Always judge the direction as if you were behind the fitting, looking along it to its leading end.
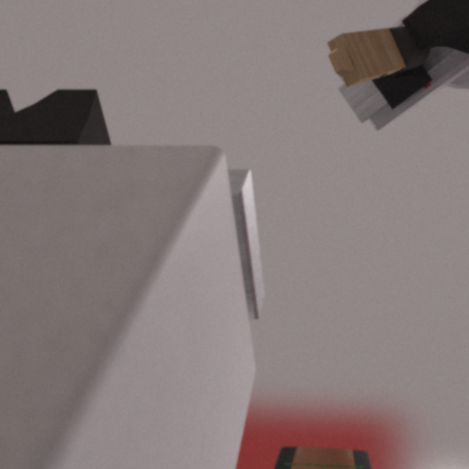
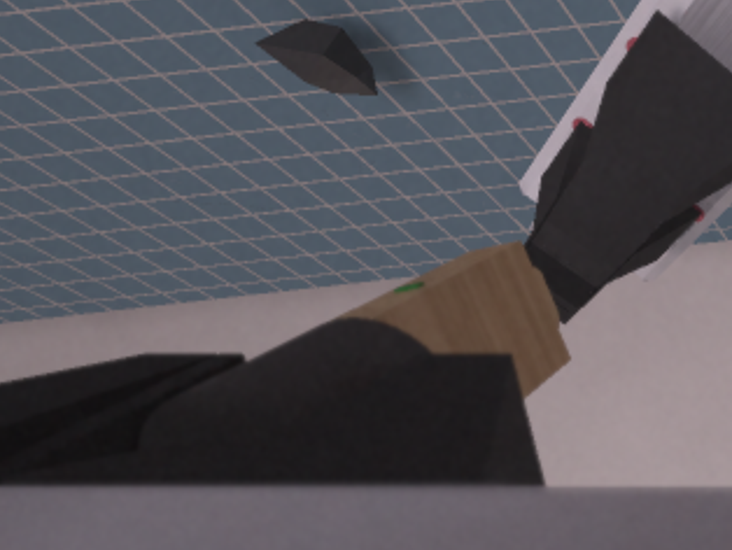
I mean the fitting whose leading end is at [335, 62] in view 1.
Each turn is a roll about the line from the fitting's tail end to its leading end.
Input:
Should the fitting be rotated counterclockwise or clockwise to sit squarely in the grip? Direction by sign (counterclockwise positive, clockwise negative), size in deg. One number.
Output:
-11
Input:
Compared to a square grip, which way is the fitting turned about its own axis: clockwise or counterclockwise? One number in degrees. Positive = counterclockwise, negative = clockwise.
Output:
+11
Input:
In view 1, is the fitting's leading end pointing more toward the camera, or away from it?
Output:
Toward
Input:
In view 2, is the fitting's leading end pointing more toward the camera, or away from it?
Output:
Away
